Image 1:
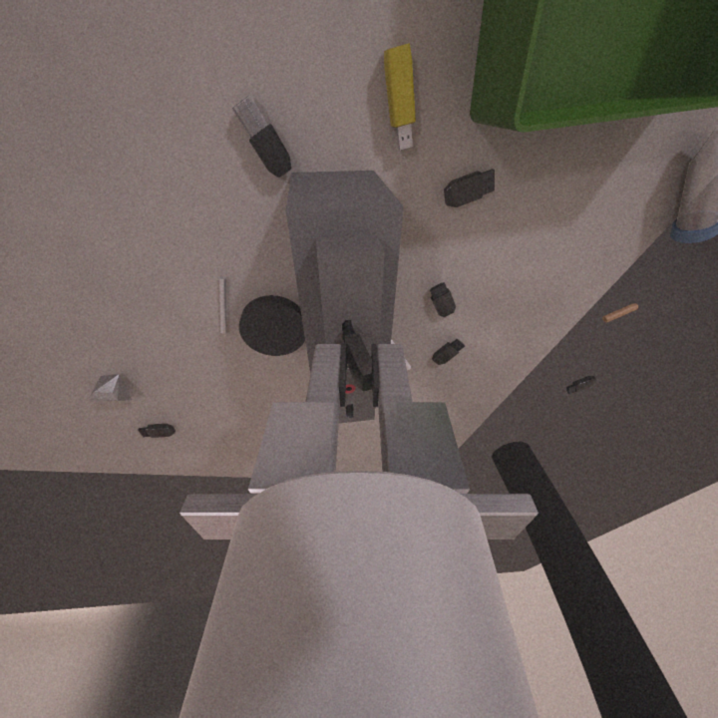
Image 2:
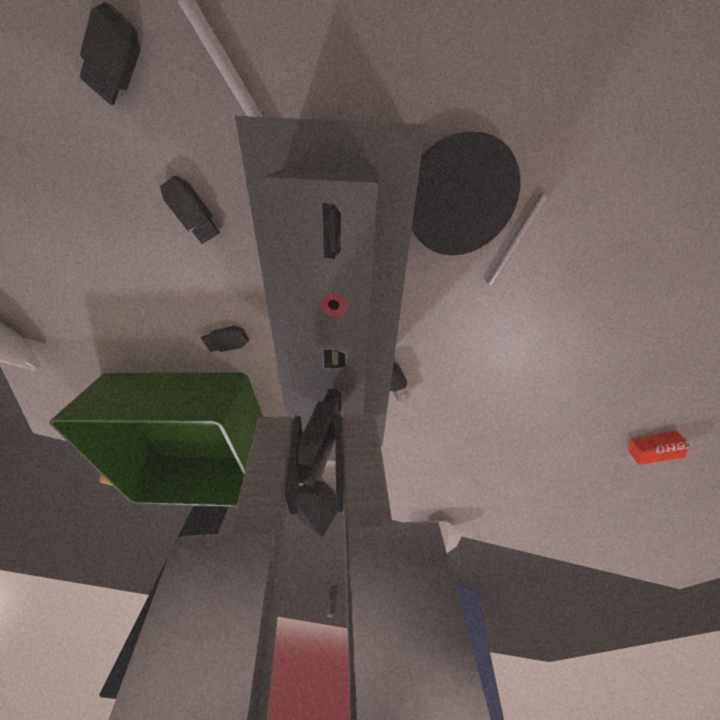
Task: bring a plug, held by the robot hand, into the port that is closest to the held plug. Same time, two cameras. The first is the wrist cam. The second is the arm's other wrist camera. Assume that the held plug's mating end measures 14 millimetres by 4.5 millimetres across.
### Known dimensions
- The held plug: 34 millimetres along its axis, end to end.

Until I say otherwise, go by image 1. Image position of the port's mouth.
(347, 331)
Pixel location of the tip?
(347, 336)
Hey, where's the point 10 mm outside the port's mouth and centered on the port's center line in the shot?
(349, 343)
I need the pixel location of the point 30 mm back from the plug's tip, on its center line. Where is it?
(364, 376)
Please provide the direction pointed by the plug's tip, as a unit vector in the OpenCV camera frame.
[-0.29, -0.66, 0.69]
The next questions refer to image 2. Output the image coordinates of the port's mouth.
(335, 401)
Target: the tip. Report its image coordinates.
(334, 401)
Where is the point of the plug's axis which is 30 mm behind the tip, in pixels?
(309, 463)
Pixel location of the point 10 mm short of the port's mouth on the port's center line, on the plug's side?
(332, 420)
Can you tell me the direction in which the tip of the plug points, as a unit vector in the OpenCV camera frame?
[0.22, -0.57, 0.79]
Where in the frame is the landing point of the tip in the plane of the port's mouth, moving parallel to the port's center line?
(335, 398)
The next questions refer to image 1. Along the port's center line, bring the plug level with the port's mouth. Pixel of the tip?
(347, 334)
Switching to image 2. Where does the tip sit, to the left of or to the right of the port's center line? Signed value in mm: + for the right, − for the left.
0
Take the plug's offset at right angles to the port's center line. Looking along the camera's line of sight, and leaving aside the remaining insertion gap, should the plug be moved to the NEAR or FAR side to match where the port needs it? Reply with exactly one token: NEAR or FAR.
FAR
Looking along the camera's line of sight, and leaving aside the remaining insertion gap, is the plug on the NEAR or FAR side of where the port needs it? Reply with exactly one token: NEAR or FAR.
NEAR
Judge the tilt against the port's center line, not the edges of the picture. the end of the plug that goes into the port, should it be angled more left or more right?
left
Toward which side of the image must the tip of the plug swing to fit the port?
Left
